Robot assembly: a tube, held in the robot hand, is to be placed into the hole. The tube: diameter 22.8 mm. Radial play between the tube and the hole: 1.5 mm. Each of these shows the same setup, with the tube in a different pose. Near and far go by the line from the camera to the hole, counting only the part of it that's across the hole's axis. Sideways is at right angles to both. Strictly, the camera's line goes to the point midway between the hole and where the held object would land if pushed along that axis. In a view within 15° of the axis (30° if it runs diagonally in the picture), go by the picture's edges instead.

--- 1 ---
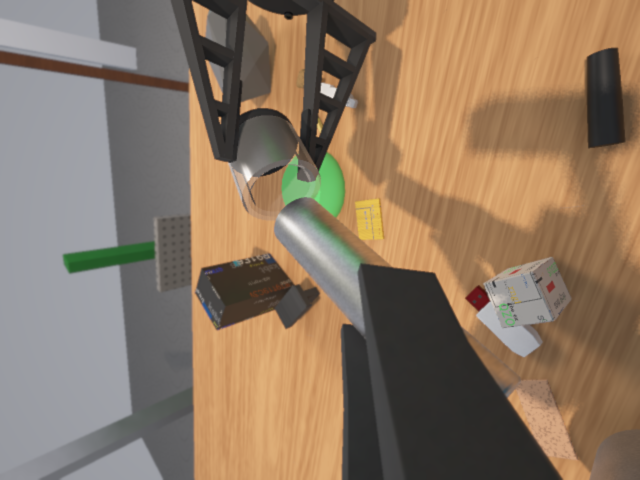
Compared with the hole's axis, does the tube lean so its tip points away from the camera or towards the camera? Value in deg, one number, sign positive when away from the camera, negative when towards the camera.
9

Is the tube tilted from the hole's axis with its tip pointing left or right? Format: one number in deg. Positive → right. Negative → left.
-15

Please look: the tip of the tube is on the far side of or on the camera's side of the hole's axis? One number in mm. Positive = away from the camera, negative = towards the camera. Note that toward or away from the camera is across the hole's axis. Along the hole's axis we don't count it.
9

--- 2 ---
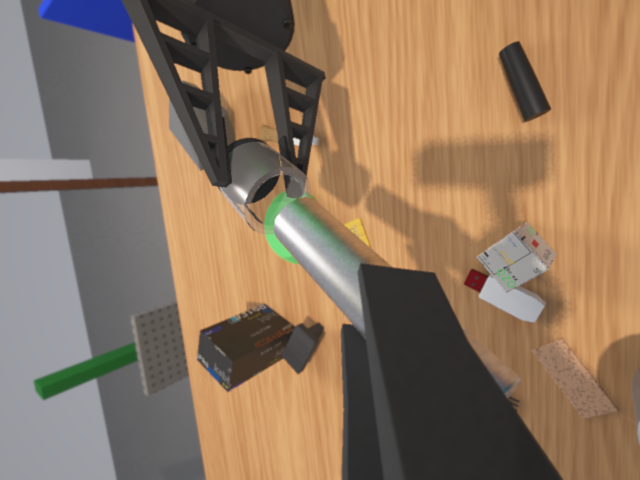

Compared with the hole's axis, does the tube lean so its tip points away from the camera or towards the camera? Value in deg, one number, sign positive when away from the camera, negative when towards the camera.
0

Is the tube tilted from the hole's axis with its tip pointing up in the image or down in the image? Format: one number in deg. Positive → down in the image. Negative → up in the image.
0

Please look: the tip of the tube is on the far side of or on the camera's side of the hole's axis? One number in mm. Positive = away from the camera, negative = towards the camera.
0

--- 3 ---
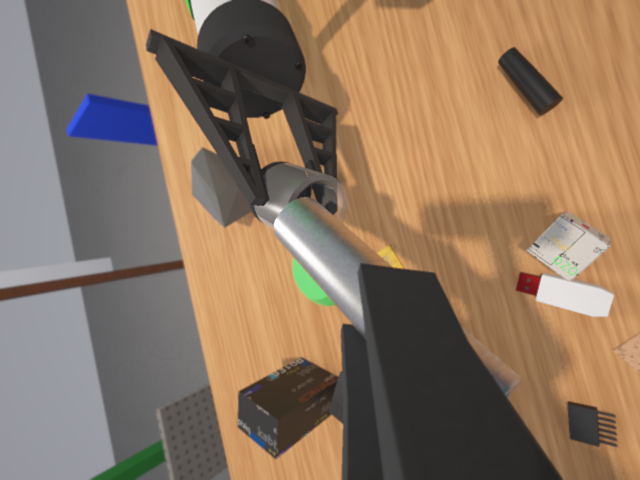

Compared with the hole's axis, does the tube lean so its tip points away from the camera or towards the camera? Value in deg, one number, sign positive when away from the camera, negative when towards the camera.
-7

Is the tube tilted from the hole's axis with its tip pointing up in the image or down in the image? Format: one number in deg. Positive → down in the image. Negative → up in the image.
-12

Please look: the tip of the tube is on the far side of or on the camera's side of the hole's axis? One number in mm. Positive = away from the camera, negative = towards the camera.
-10

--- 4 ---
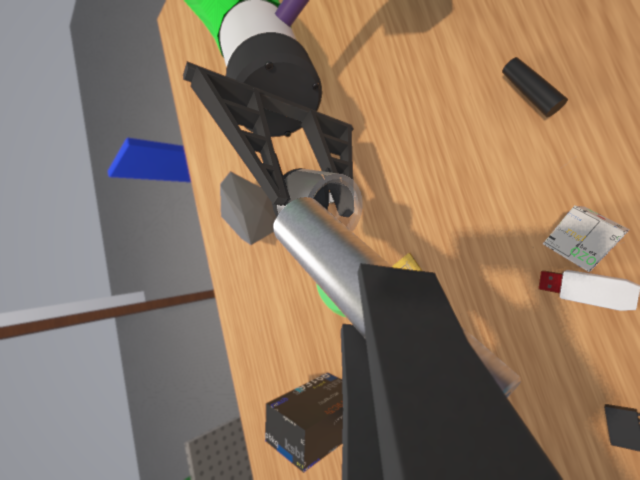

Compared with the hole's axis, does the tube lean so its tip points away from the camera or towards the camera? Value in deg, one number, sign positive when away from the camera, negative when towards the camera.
-11

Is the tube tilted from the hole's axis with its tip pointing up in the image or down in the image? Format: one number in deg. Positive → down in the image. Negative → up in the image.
-17

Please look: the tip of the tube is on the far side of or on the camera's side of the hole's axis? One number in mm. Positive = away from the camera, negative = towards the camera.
-24

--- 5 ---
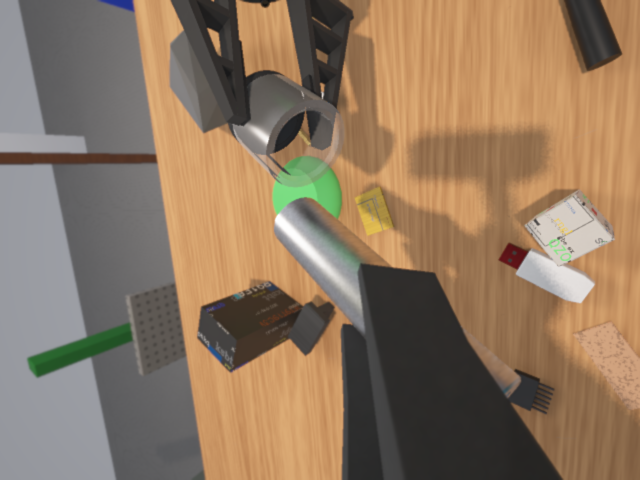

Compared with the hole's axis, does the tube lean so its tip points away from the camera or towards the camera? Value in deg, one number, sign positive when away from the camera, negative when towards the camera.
2

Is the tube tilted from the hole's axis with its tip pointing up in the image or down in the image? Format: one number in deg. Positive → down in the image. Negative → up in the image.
2

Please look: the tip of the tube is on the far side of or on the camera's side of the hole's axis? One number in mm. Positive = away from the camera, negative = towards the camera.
21

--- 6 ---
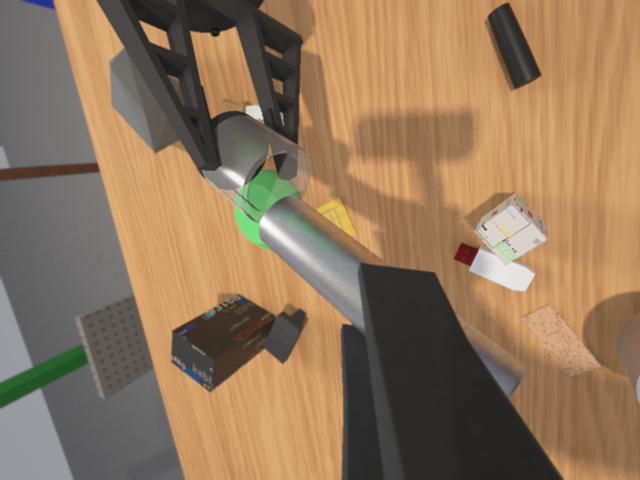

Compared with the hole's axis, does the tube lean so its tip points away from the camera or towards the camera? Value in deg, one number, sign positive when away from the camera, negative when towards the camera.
0

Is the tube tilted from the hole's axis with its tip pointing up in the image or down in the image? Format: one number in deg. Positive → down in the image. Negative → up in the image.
0

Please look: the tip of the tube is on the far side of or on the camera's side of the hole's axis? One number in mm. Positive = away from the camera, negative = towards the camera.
7

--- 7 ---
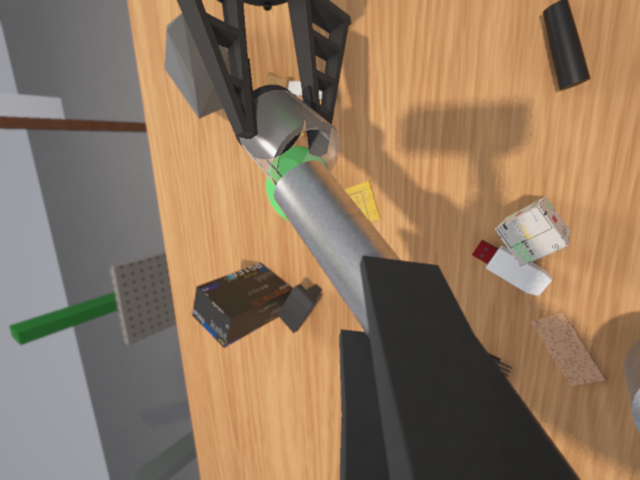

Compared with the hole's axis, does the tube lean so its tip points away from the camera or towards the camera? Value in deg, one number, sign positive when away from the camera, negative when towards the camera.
-8

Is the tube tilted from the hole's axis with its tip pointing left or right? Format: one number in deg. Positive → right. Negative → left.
6

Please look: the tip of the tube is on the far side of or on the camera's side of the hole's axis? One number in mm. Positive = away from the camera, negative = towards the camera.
-9

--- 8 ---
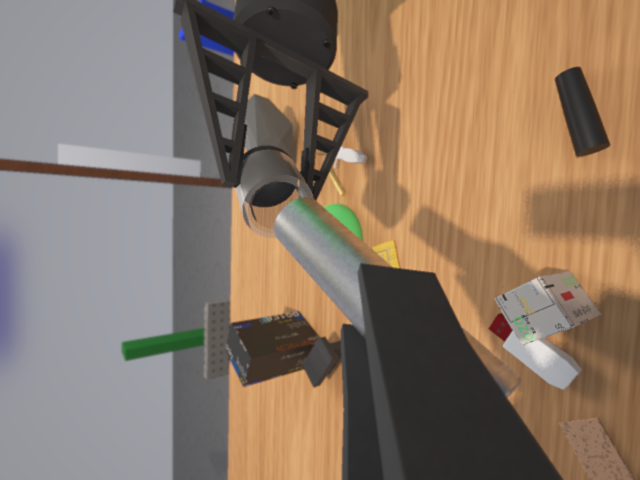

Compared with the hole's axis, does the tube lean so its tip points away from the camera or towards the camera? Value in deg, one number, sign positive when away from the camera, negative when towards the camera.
-8

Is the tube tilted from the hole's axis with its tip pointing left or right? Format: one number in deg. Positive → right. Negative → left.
-14

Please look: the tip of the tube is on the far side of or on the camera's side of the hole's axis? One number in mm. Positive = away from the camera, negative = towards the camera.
-3
